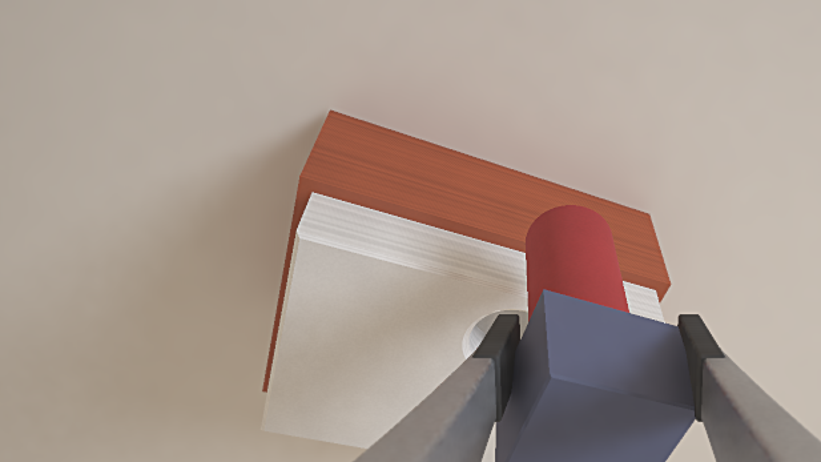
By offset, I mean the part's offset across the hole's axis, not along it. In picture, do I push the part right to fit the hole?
No
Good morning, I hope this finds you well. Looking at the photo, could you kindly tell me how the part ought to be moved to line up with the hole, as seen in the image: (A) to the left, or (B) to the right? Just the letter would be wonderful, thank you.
A
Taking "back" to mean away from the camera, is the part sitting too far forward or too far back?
too far forward
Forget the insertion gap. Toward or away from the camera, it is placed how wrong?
Too much toward the camera
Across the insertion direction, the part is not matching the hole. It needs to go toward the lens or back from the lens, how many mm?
Back from the lens, 40 mm.
